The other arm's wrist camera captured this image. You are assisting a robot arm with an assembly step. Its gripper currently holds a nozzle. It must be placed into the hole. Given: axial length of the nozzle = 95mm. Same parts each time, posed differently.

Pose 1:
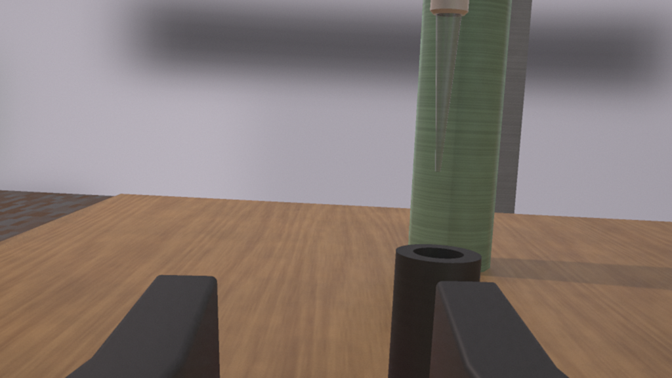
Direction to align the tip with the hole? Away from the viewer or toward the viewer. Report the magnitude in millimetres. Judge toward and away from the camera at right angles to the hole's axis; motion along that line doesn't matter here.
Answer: 8.2 mm toward
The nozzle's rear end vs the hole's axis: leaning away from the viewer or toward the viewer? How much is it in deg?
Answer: 0°
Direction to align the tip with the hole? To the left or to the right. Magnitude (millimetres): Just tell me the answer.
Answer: 1.8 mm right
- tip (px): (437, 171)
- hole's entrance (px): (438, 252)
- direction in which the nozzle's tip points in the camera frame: [-0.05, 0.99, 0.12]

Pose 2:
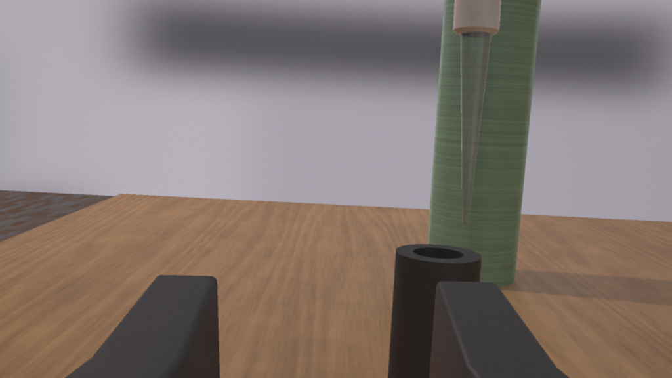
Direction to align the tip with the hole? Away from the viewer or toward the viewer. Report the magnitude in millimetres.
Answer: 28.2 mm away
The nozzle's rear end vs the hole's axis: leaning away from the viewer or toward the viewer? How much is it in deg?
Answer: 3° away
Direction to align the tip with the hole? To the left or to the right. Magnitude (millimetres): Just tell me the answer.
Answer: 6.5 mm left
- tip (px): (465, 223)
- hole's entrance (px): (438, 252)
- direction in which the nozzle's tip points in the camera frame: [-0.04, 1.00, 0.07]

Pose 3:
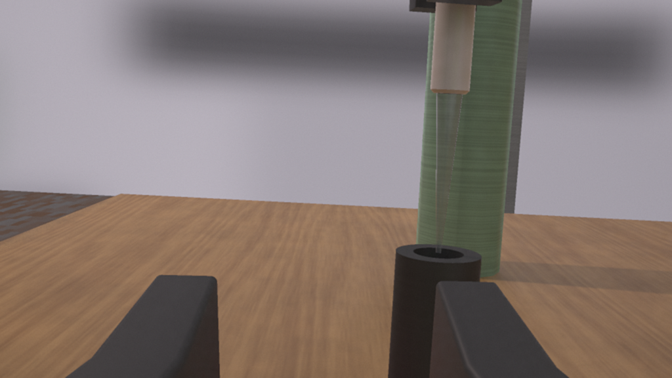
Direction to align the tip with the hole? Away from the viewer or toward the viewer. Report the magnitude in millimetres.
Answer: 0.0 mm
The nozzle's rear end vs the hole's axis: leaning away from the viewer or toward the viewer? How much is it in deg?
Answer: 0°
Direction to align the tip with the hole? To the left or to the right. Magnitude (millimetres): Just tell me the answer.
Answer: 0.0 mm
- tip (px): (438, 252)
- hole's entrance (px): (438, 252)
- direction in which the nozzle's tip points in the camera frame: [-0.05, 0.99, 0.12]

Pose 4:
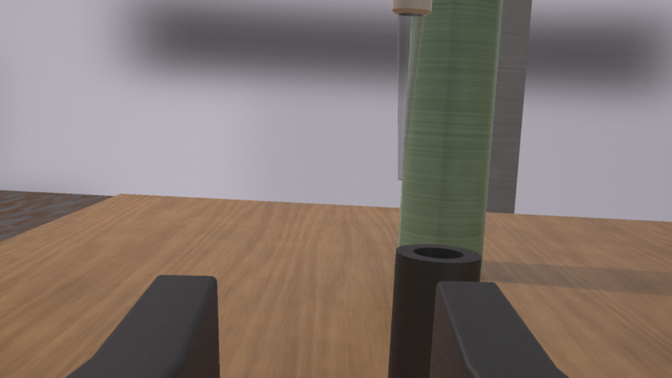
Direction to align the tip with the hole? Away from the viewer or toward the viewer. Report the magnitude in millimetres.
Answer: 3.6 mm away
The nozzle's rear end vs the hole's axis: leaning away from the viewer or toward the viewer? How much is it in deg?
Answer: 1° toward
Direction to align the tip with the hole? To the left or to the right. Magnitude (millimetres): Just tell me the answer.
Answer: 12.3 mm right
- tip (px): (400, 179)
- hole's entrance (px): (438, 252)
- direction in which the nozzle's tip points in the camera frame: [-0.05, 0.99, 0.14]

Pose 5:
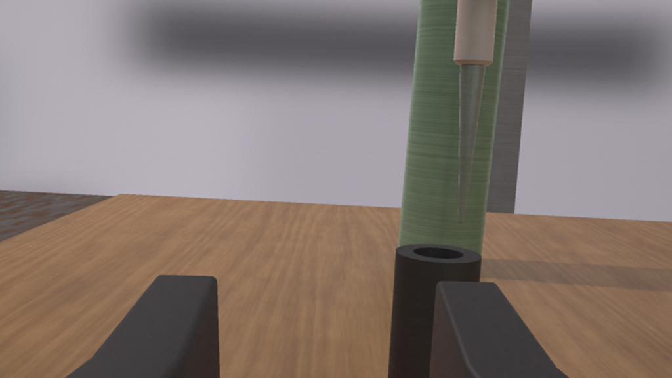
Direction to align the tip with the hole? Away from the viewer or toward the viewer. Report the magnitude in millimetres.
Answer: 3.9 mm toward
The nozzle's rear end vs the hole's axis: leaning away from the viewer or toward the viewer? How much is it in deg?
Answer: 0°
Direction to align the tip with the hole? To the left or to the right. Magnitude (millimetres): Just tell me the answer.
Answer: 5.9 mm left
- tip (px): (460, 222)
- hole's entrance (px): (438, 252)
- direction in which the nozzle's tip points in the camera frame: [-0.05, 0.99, 0.12]

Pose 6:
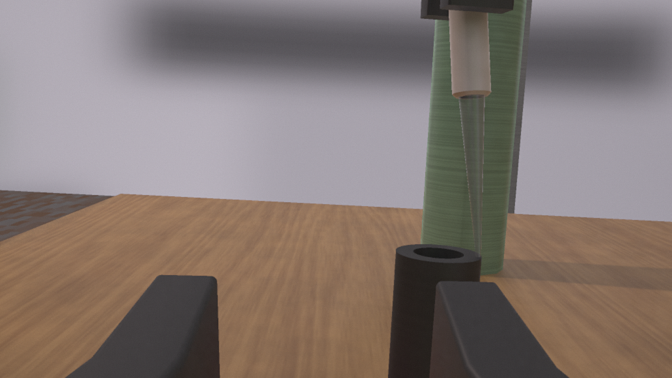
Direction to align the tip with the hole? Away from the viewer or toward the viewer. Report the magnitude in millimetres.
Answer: 2.0 mm away
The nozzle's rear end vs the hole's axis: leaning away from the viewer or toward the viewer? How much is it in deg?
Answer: 7° away
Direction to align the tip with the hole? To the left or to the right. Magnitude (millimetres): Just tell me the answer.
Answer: 11.4 mm left
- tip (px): (478, 257)
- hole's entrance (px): (438, 252)
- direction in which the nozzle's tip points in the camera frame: [0.04, 1.00, -0.02]

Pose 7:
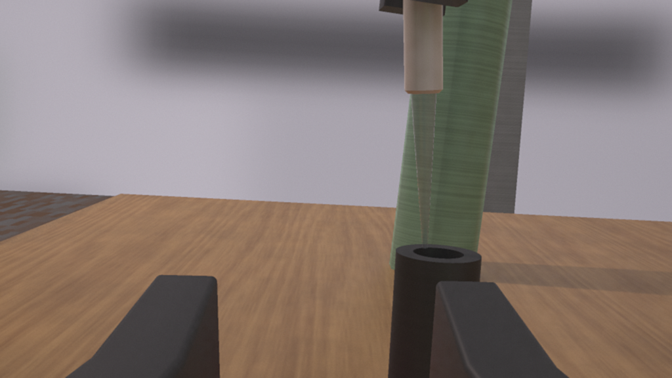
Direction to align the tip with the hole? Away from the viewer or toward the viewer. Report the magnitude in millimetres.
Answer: 4.6 mm toward
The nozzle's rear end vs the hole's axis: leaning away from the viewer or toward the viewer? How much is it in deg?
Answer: 4° toward
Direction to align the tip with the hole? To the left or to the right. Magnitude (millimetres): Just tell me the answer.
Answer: 4.0 mm right
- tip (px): (425, 247)
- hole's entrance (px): (438, 252)
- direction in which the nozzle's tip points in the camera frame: [0.03, 0.98, 0.18]

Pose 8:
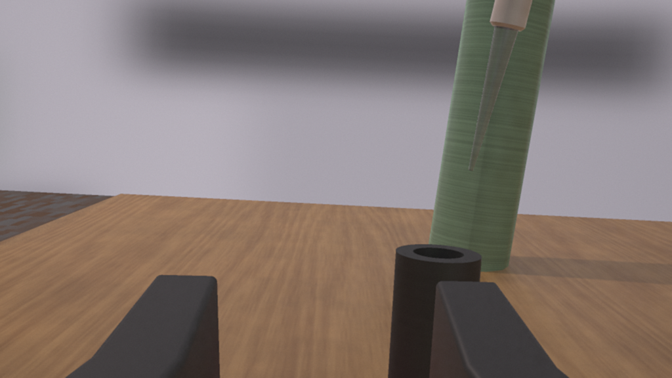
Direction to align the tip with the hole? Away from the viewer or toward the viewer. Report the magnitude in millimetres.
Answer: 27.6 mm toward
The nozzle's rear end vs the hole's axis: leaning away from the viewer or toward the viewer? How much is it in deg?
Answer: 3° toward
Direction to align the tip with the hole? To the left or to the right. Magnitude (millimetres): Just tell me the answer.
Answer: 7.9 mm left
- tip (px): (470, 170)
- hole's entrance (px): (438, 252)
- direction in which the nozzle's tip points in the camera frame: [-0.20, 0.96, 0.20]
